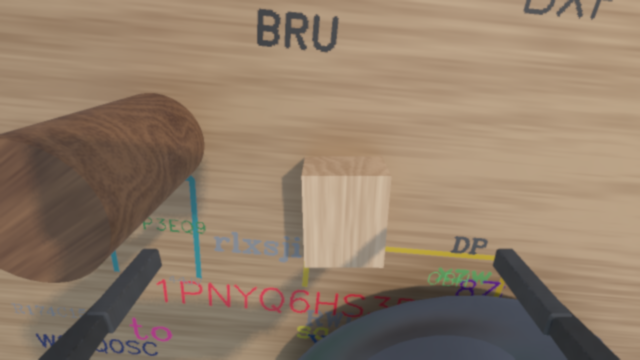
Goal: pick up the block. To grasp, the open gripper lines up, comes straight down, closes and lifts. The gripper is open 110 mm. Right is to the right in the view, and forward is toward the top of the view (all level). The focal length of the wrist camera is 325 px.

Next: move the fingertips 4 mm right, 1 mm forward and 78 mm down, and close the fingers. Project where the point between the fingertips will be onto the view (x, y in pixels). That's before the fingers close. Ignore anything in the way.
[332, 169]

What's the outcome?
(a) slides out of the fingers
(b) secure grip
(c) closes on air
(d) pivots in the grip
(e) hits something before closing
b

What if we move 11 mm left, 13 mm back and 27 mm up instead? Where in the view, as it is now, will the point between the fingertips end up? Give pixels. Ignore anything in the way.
[285, 358]

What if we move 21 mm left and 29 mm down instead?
[274, 213]
